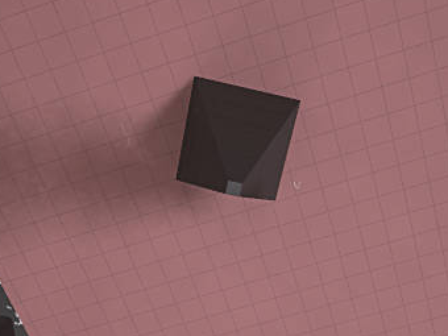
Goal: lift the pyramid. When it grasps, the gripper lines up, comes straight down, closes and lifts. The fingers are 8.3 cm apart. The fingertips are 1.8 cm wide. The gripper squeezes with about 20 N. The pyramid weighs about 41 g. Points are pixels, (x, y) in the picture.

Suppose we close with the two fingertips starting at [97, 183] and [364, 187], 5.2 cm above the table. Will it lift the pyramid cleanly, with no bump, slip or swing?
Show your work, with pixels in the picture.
Way in: clear.
The fingers overlap it by 1.6 cm from their tips.
Width at the pads: 1.4 cm
Once gripped, the pads press on it about 15° from head-on.
Weight: about 41 g
Center of mass: [236, 150], 0.1 cm horizontally from the middle of where it's gripped
The pads can hold that.
Answer: Yes
